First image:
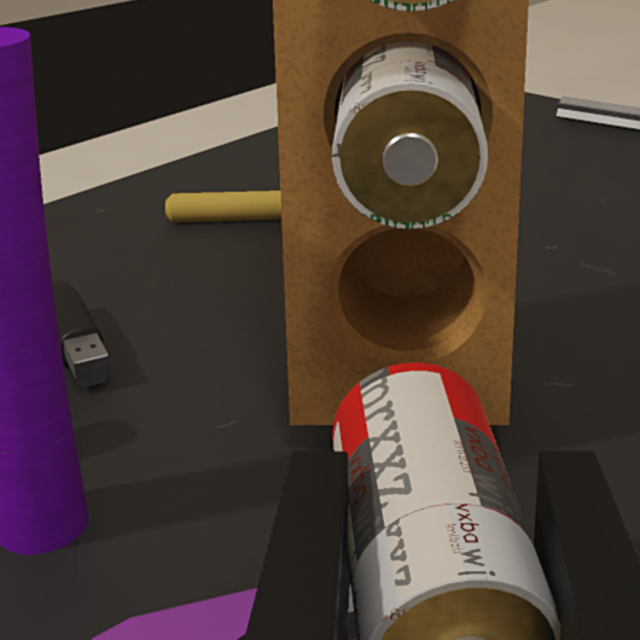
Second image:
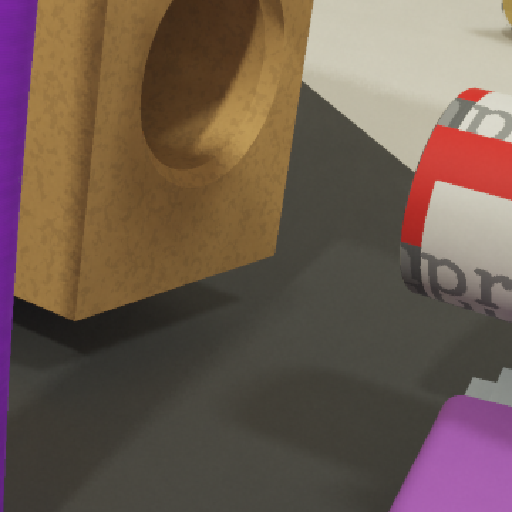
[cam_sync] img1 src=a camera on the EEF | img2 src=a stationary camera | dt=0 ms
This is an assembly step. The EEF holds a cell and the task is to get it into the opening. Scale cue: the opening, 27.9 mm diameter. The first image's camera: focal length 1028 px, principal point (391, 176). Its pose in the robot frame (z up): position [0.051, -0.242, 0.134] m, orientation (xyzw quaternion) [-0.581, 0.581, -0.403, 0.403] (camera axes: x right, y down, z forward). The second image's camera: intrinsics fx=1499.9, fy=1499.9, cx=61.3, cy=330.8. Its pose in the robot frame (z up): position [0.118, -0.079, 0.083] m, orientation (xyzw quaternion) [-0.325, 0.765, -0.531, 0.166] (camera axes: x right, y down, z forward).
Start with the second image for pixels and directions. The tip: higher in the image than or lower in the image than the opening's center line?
lower

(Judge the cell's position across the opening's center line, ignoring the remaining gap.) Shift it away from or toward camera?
Toward

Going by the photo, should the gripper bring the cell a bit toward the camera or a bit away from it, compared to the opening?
A bit toward the camera, 1.6 mm.

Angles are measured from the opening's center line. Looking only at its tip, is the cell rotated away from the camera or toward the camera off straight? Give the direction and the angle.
Toward the camera, 7°

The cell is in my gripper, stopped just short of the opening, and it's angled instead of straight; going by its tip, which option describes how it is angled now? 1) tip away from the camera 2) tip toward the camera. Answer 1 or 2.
2

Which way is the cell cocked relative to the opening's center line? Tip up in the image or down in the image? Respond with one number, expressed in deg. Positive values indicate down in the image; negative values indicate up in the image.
1

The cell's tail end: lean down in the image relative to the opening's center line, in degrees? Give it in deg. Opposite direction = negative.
-1

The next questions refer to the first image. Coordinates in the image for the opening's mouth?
(407, 295)

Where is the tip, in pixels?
(408, 428)

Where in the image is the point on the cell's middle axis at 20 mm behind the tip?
(427, 505)

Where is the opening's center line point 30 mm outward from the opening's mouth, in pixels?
(409, 374)

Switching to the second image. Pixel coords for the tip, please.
(443, 191)

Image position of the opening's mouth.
(216, 74)

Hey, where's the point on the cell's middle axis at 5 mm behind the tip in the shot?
(482, 201)

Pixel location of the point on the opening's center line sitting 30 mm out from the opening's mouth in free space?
(408, 127)

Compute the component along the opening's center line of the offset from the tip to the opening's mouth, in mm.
36.4

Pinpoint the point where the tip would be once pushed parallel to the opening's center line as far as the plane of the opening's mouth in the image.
(209, 121)

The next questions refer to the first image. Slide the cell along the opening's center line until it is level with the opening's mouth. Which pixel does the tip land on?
(406, 323)
